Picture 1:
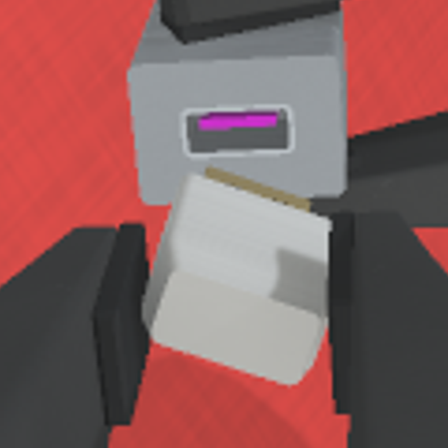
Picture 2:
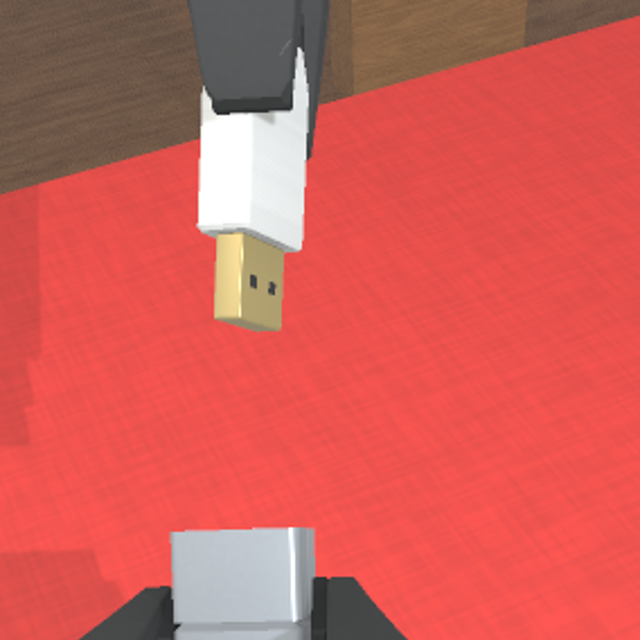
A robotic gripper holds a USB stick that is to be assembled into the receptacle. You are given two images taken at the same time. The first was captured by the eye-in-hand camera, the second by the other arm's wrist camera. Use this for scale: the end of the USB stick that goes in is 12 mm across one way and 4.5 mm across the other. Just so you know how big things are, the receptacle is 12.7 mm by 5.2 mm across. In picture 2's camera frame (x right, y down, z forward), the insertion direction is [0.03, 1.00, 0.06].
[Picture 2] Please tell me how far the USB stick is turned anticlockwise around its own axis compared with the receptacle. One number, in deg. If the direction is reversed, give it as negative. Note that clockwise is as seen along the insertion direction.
-23.0
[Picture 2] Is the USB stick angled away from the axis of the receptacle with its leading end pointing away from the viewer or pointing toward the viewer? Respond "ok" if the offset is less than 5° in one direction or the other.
ok
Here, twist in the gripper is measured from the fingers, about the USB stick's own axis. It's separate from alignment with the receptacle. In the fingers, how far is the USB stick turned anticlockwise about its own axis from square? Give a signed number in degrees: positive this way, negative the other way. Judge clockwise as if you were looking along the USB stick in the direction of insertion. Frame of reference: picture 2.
-22.9
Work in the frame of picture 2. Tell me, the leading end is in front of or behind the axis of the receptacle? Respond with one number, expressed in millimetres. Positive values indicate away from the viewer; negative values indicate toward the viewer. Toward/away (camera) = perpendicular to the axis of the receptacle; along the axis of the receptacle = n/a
-4
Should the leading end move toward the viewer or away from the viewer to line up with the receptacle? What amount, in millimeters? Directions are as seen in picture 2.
Away, 4 mm
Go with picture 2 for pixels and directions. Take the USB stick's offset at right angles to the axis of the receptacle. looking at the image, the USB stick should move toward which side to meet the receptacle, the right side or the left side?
the left side
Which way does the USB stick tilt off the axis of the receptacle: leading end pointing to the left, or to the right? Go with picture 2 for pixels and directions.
Left
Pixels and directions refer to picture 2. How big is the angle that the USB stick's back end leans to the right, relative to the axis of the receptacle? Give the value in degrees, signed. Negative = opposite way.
4.3
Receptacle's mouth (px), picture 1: (238, 131)
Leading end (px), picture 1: (253, 201)
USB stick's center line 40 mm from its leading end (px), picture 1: (235, 325)
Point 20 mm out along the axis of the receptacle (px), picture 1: (227, 187)
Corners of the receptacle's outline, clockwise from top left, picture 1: (185, 113), (287, 108), (290, 148), (188, 153)
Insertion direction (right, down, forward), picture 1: [-0.02, -0.40, 0.92]
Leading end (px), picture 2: (248, 325)
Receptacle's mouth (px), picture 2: (246, 529)
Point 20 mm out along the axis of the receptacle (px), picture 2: (241, 396)
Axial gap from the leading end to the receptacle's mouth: 30 mm
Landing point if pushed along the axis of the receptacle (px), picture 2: (255, 529)
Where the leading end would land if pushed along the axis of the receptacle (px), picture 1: (265, 115)
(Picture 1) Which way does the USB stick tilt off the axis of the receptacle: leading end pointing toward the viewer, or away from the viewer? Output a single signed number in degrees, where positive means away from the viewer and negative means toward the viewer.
4.6
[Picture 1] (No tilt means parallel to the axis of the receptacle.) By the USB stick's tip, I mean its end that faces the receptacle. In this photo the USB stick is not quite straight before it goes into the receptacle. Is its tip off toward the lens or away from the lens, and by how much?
Away from the lens, 4.6°
